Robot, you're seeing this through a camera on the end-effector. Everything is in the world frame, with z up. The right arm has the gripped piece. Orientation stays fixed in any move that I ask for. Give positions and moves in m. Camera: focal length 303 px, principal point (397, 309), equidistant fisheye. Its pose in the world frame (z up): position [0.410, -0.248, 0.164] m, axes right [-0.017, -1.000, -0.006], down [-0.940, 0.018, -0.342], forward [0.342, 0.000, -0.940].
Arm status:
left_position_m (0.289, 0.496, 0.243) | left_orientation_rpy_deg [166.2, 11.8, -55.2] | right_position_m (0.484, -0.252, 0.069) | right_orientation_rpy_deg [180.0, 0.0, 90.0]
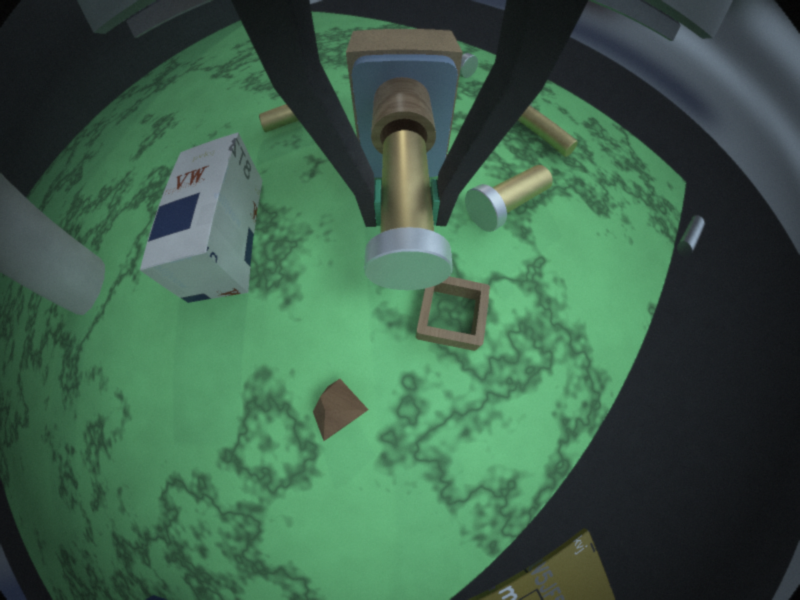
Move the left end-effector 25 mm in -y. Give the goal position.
(0.289, 0.471, 0.243)
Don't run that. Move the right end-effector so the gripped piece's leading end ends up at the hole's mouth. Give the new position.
(0.492, -0.252, 0.068)
